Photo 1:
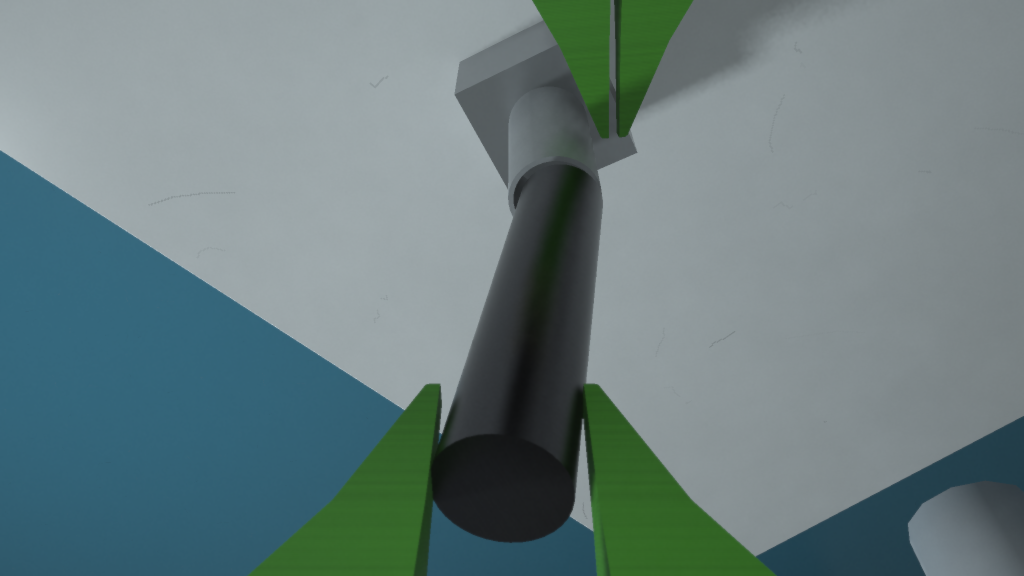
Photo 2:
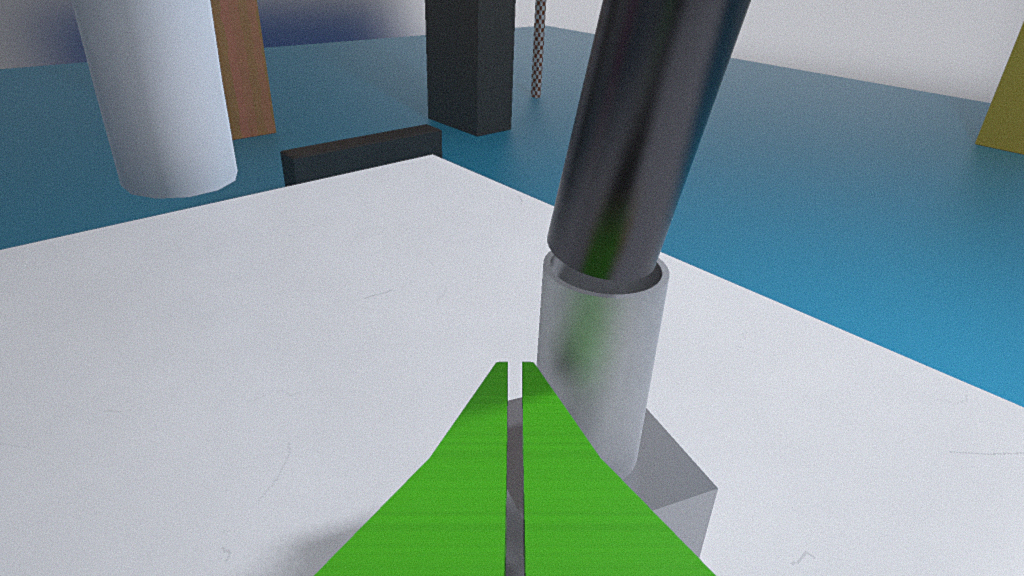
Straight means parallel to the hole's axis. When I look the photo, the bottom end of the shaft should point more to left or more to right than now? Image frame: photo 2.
right

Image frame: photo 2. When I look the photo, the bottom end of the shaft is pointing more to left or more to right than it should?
left

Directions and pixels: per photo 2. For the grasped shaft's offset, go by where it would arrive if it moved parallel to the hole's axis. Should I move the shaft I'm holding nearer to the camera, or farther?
I should move it farther.

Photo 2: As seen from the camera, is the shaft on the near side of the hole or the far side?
near

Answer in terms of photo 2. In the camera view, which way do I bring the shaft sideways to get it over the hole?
To the right

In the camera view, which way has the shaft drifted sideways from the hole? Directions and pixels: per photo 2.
To the left

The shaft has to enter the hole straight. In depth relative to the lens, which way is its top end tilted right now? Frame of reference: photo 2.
Toward the lens

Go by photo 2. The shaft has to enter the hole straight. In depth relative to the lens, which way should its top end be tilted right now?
Away from the lens
